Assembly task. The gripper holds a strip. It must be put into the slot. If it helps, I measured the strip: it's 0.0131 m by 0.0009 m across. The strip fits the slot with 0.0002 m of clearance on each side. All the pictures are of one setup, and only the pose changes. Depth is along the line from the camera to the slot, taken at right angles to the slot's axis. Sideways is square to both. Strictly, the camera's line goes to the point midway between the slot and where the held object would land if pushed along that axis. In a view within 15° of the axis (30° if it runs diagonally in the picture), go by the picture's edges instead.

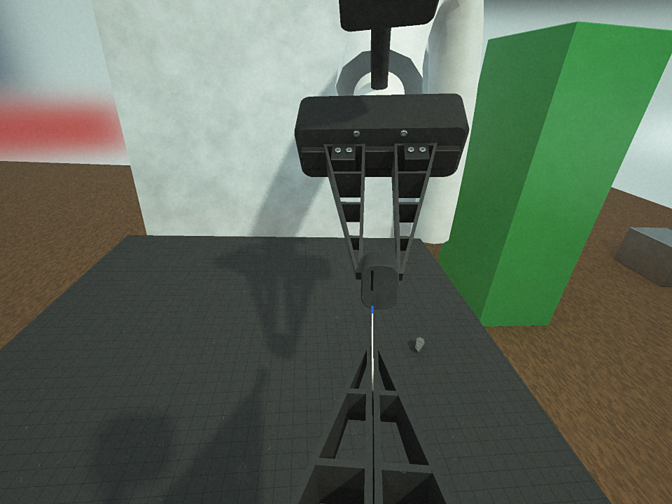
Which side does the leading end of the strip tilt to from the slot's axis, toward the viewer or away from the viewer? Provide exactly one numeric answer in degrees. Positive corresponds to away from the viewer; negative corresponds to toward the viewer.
0
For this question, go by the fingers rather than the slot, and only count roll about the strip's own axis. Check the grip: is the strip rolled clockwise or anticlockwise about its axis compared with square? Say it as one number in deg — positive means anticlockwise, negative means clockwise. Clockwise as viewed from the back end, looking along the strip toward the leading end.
0
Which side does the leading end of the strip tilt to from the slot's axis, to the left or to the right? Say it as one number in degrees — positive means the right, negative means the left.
0
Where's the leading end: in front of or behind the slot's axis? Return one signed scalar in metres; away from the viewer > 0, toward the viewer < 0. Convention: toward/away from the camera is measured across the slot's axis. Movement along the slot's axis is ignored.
0.0000
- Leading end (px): (372, 311)

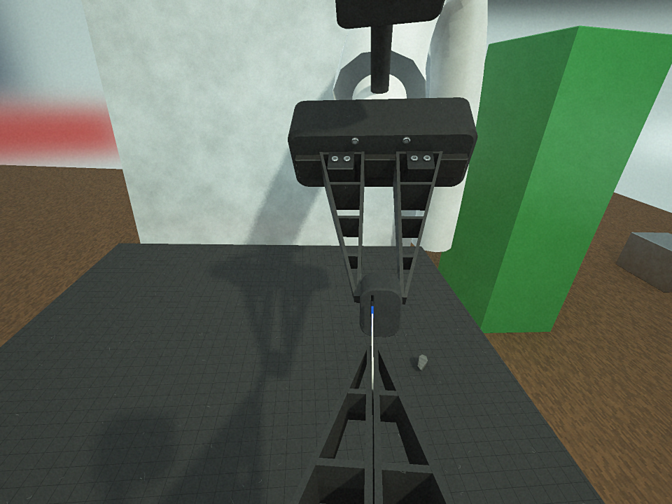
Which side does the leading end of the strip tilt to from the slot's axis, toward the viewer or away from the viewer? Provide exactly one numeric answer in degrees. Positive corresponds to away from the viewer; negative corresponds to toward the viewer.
0
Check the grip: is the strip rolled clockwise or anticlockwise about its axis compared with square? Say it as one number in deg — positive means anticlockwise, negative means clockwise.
0
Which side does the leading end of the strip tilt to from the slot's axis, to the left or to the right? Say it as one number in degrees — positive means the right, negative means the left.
0
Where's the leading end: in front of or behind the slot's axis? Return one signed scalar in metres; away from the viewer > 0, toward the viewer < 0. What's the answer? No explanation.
0.0000
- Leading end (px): (372, 312)

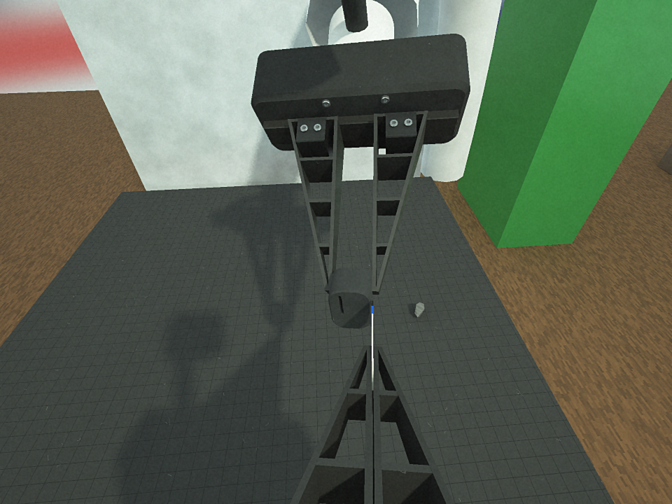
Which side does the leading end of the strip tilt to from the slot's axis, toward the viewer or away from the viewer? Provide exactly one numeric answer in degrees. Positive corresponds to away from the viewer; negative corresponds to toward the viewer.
15
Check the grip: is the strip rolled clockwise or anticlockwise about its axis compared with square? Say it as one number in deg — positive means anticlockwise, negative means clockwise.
0
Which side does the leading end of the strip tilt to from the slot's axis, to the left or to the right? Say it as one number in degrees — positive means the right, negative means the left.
-1
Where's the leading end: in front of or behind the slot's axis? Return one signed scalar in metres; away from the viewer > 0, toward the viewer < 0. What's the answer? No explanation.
0.0001
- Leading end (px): (372, 311)

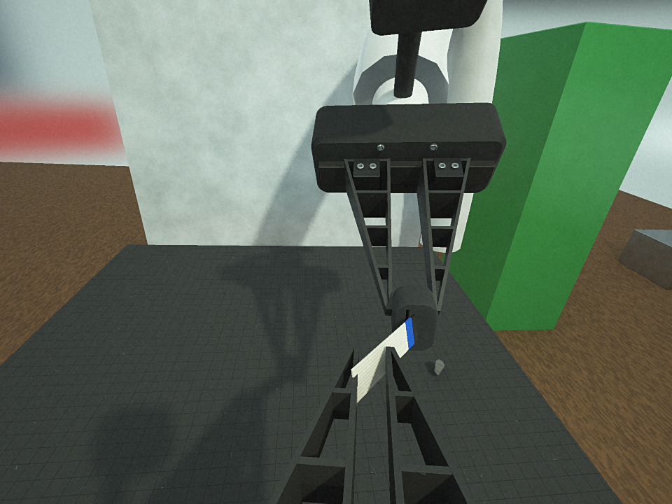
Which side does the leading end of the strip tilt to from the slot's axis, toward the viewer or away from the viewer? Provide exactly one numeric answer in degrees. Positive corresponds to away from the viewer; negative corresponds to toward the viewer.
17
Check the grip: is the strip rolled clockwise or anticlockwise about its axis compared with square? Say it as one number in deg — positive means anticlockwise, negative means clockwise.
10
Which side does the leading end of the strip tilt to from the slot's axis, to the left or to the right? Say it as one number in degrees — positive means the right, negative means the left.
29
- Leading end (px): (415, 327)

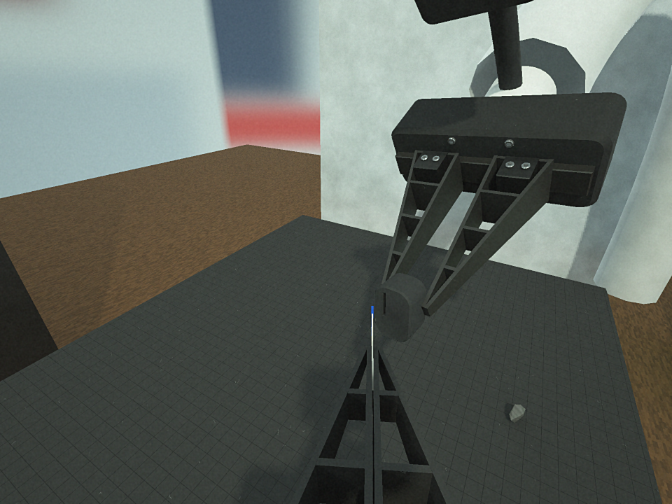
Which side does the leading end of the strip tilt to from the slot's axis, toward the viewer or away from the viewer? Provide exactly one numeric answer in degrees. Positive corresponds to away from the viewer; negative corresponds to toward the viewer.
22
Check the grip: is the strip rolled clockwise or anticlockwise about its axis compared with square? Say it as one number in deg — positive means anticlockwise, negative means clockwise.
0
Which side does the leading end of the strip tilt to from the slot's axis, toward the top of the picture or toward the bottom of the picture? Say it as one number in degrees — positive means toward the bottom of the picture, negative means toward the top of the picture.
-28
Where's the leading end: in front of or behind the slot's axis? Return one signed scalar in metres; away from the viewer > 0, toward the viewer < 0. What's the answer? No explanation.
0.0018
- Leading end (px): (372, 311)

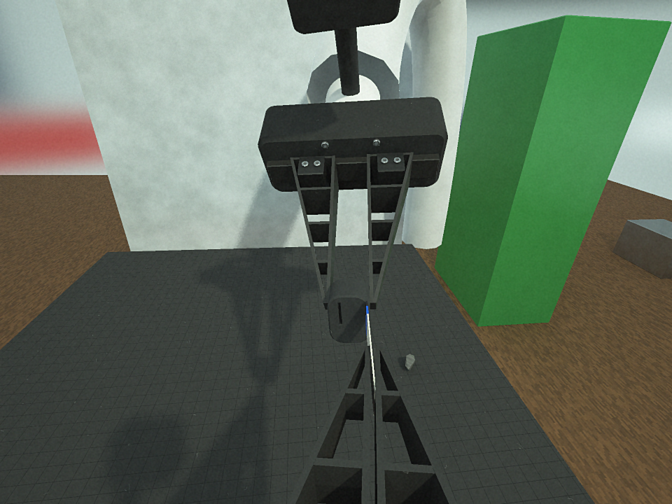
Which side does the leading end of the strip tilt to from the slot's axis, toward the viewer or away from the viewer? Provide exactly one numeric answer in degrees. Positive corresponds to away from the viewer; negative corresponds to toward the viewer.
0
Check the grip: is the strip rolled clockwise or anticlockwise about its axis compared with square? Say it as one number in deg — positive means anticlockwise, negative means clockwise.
0
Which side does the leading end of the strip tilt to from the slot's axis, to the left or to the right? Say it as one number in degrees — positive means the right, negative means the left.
-3
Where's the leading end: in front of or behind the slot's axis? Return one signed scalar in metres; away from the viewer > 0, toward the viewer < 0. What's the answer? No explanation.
-0.0030
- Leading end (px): (366, 311)
